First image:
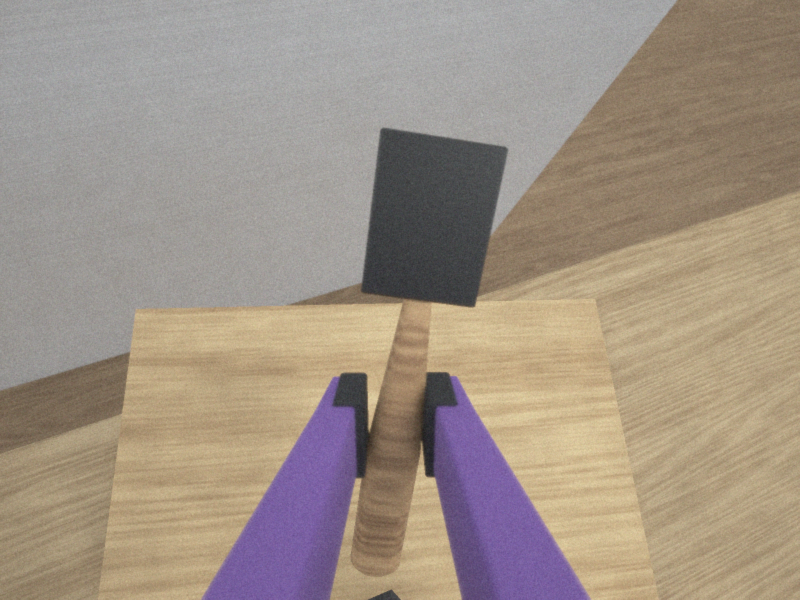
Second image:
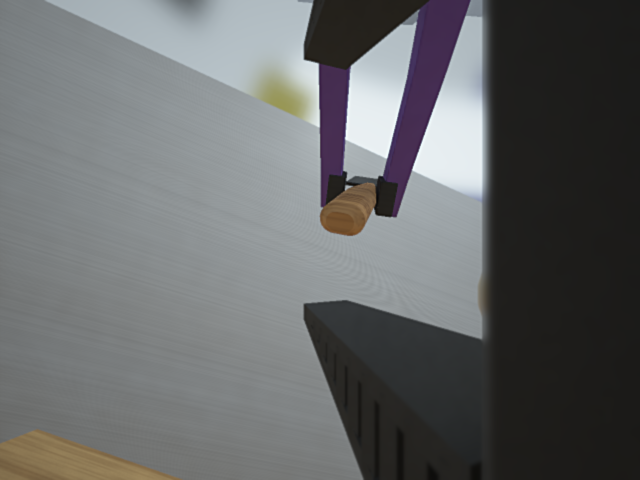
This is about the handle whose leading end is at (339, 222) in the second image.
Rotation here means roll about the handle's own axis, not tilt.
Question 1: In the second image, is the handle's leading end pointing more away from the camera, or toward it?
toward
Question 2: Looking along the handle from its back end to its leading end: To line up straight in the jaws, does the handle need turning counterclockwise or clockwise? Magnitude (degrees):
0 deg
